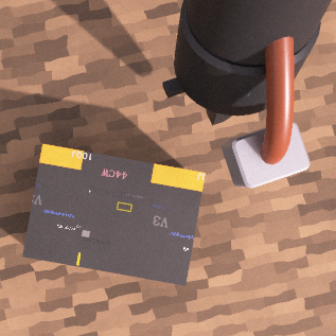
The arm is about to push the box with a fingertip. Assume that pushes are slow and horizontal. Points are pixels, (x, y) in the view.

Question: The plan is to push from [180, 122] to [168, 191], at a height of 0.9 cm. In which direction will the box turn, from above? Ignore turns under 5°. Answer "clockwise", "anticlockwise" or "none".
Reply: clockwise
